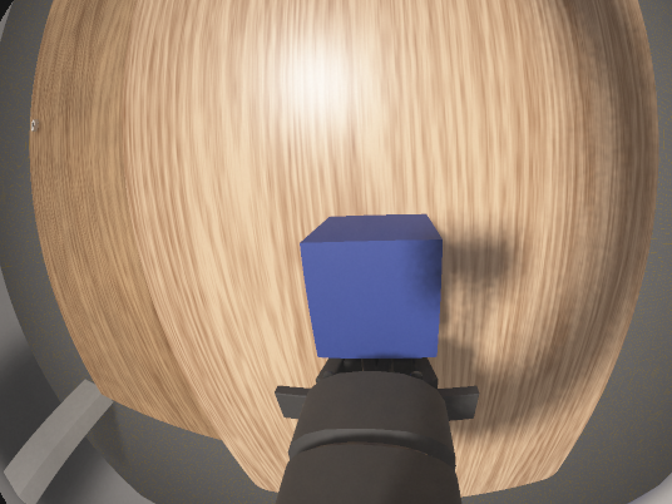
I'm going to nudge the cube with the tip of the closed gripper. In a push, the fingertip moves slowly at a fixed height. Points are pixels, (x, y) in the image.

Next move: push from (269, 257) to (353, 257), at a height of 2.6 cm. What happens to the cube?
It slides, and turns clockwise by about 25° (seen from above).
